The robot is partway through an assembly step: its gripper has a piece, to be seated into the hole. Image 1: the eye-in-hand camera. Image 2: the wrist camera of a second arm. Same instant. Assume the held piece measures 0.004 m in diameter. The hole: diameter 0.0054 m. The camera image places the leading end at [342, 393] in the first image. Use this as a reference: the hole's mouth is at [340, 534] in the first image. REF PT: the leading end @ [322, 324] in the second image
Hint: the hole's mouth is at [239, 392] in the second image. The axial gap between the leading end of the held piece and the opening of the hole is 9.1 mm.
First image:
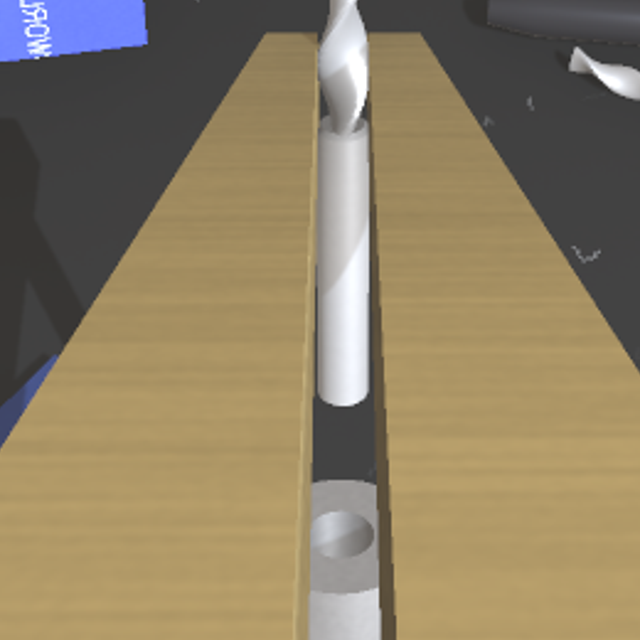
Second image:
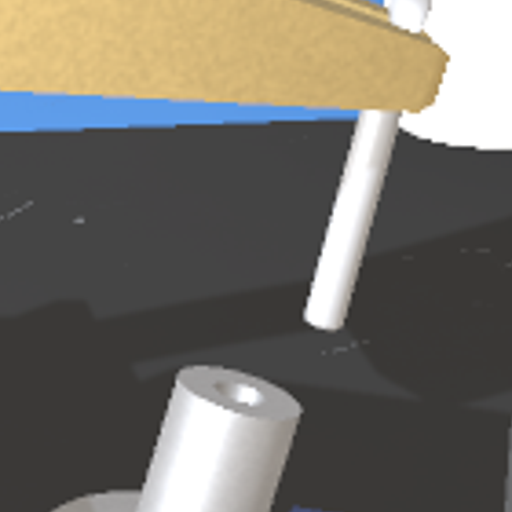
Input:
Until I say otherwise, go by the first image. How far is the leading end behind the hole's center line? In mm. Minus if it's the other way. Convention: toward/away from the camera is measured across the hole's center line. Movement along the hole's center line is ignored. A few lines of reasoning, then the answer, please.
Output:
The first image: leading end at [342, 393], hole at [340, 534]
The second image: leading end at [322, 324], hole at [239, 392]
Let g be the gap along the axis, d the offset away from the first image's camera, and s the offset to the right in the first image
s ≈ 0.2 mm
In the first image it looks 11.0 mm out along the axis: 0.75 g + 0.66 d = 11.0
In the second image it looks 6.0 mm across the axis (right is positive): 0.95 d + 0.32 s = 6.0
Solving: g = 9.2 mm, d = 6.2 mm
Answer: 6.2
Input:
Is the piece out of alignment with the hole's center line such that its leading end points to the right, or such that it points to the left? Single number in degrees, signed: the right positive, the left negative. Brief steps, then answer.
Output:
Leading end at [342, 393]
30 mm back along its center line: [342, 68]
If it were straight, that would be at [341, 60]
The difference has a component of 1.0 px to the right
At about 13.68 px/mm, that's 1.0 / 13.68 = 0.1 mm
Its rear end leans asin(0.1 / 30) = 0° that way
Answer: 0
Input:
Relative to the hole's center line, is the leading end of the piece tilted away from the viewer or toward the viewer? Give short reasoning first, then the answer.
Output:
Leading end at [342, 393]
30 mm back along its center line: [342, 68]
If it were straight, that would be at [341, 60]
The difference has a component of 7.5 px toward the viewer
At about 6.01 px/mm, that's 7.5 / 6.01 = 1.2 mm
Its rear end leans asin(1.2 / 30) = 2° that way, so its leading end points away from the viewer
Answer: away
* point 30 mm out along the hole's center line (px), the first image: [339, 211]
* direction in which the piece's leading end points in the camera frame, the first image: [0.00, 0.89, 0.47]
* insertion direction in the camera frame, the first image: [0.00, 0.90, 0.43]
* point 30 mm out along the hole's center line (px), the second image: [325, 120]
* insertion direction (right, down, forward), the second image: [-0.25, 0.90, 0.35]
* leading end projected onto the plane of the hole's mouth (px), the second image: [296, 404]
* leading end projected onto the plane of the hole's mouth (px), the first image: [343, 482]
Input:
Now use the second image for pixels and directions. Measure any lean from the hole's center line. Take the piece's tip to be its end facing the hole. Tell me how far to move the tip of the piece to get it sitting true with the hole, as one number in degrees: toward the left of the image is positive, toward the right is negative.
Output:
2°
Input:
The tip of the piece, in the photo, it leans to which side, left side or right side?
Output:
right
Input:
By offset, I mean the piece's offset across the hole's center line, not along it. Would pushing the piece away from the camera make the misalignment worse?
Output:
Yes
